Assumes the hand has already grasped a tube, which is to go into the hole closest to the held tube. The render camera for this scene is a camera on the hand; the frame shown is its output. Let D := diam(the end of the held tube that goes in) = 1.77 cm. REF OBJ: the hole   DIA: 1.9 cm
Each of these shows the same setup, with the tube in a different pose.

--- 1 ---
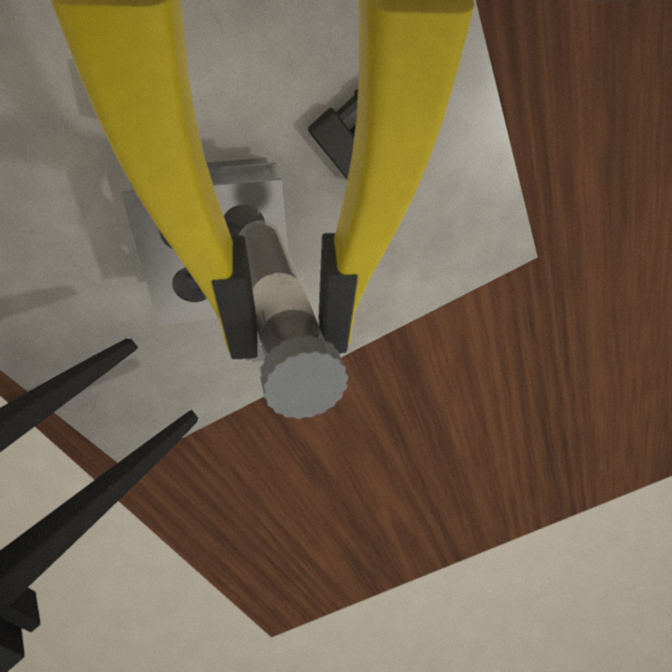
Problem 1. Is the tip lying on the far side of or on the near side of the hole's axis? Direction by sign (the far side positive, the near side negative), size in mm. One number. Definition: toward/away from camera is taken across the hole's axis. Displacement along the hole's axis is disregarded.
-4
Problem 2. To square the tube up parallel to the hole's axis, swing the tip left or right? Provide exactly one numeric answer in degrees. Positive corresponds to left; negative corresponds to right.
-3
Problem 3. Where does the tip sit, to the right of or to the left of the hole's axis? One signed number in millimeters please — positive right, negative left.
6
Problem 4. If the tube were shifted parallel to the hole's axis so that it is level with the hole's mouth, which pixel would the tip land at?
[255, 216]

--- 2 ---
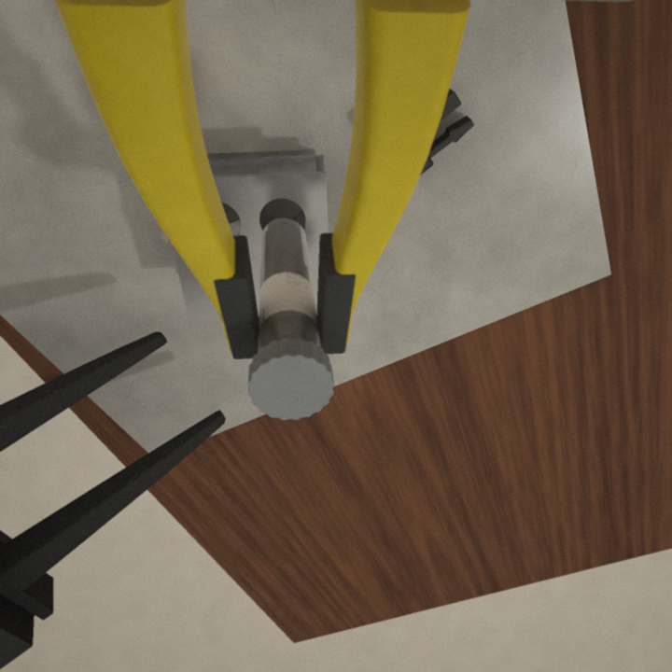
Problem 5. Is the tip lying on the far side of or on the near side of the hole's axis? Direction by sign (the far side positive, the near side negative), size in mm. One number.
4
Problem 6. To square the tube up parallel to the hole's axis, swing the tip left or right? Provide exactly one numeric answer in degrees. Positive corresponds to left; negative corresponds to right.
-3
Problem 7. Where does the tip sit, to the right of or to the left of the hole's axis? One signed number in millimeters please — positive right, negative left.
1
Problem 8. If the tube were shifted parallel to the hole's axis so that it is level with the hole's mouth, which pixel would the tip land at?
[284, 229]

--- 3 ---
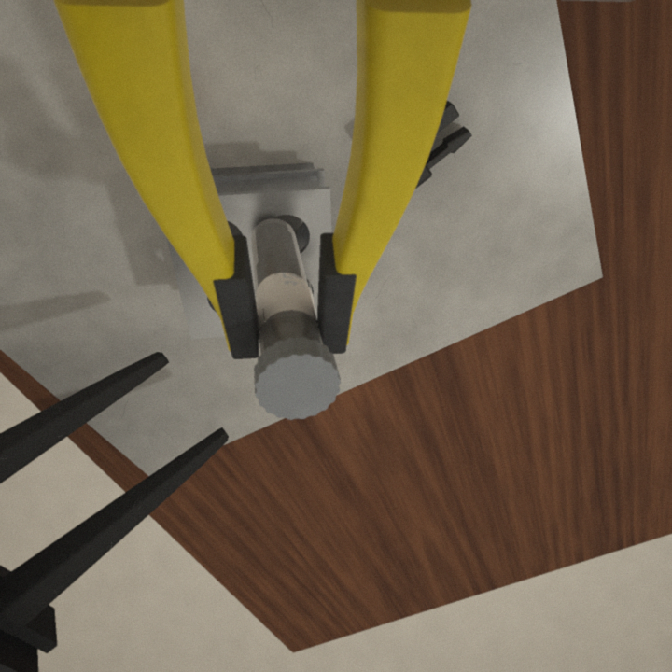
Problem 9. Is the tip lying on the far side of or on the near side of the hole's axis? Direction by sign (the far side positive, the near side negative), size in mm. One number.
0
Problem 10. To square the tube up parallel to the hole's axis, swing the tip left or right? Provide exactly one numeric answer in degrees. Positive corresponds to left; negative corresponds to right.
-3
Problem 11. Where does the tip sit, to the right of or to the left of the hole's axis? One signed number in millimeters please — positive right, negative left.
-5
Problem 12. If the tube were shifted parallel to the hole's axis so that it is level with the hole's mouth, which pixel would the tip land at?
[273, 236]

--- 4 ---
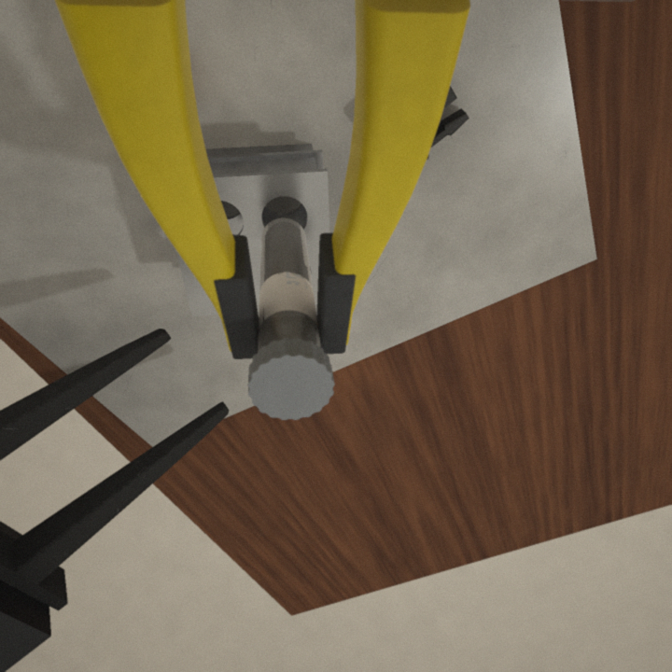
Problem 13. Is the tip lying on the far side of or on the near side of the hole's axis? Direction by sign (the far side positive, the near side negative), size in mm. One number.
3
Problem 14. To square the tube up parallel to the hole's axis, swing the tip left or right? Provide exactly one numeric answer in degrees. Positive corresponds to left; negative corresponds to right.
0
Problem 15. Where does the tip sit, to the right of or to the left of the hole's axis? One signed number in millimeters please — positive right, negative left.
-1
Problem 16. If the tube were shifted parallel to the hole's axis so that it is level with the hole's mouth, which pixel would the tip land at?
[283, 225]
